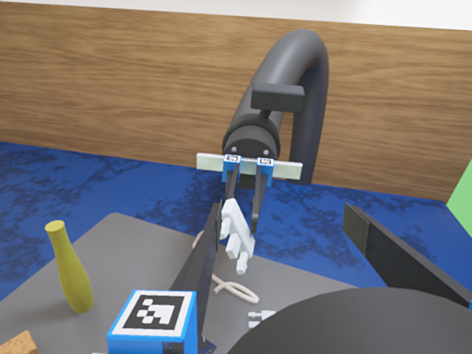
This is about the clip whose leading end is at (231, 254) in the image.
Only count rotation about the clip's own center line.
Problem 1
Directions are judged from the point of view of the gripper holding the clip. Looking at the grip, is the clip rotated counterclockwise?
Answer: No
